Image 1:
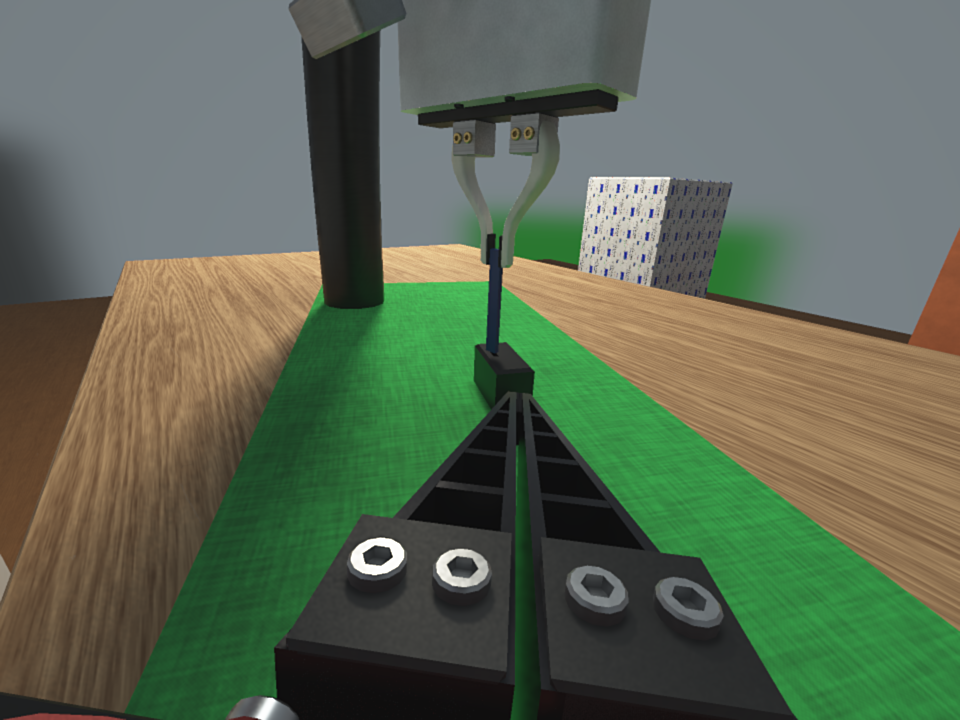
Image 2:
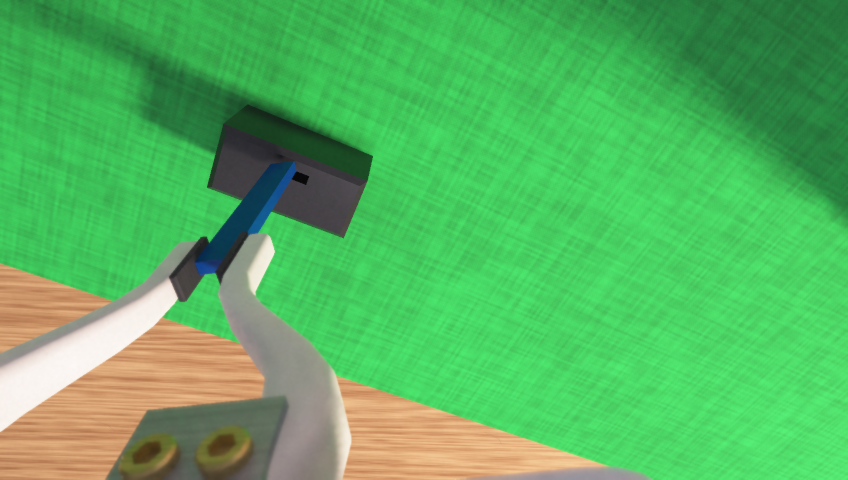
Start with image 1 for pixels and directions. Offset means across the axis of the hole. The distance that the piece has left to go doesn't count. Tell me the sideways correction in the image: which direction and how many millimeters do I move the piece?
Right, 1.7 mm

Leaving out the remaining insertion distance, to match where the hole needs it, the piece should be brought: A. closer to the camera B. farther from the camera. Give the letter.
B

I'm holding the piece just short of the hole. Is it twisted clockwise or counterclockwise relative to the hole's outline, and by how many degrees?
Counterclockwise, 31 degrees.
